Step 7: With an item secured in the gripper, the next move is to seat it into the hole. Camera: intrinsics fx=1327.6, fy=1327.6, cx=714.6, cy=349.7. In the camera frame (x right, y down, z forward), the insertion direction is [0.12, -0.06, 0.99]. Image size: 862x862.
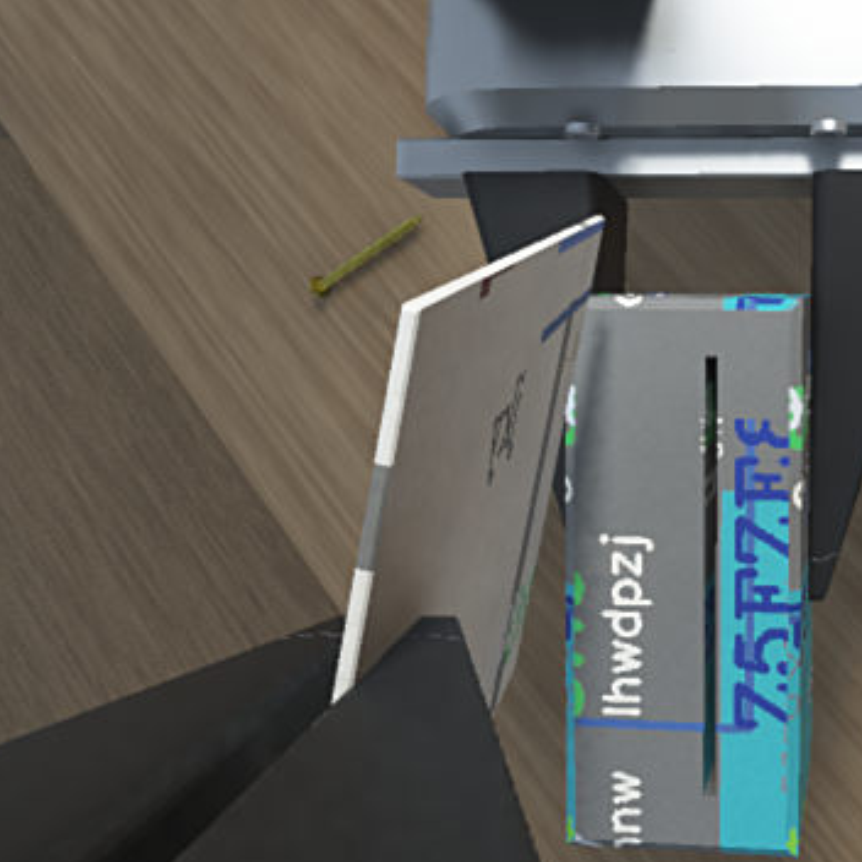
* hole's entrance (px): [710, 578]
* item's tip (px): [555, 446]
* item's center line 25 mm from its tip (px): [518, 503]
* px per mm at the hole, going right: 8.1
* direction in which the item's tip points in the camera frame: [0.02, -0.15, 0.99]
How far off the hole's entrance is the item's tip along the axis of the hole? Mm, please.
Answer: Can't tell exactly when looking along the axis: probably 5 to 22 mm. A side view would help.
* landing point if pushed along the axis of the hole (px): [576, 435]
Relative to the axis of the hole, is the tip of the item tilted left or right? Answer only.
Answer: left
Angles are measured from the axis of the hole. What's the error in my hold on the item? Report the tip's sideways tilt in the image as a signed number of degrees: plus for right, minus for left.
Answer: -5°
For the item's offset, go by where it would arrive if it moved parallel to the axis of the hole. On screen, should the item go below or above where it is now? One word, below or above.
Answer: below
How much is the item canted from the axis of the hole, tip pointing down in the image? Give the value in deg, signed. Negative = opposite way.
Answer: -5
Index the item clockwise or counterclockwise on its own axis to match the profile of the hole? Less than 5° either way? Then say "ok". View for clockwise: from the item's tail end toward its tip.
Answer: counterclockwise
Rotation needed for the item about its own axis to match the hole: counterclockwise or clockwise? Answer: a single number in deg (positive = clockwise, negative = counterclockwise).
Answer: -12
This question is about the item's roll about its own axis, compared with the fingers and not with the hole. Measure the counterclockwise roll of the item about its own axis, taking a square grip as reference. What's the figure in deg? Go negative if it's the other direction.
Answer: -12
